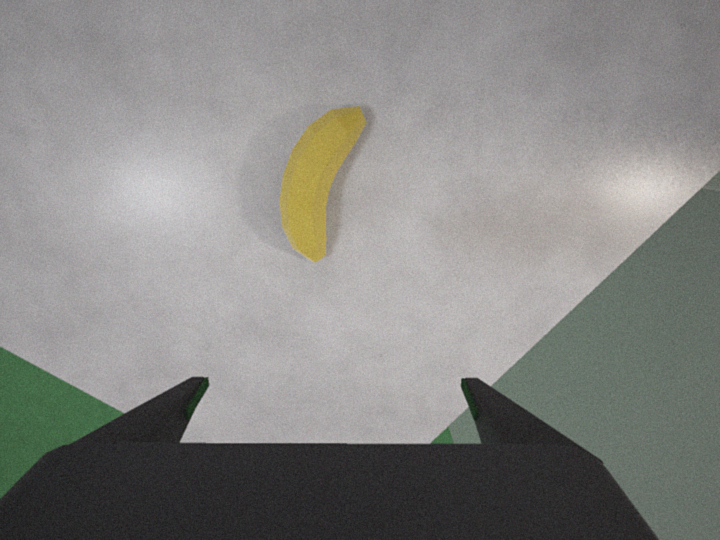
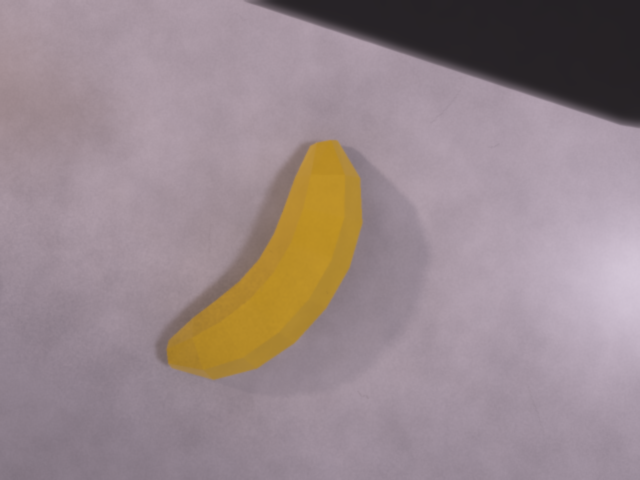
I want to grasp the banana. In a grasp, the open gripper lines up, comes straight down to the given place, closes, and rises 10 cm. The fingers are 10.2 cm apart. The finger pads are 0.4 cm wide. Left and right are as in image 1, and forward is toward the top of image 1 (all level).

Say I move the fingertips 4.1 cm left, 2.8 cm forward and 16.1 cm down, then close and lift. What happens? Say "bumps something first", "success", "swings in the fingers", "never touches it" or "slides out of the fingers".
success
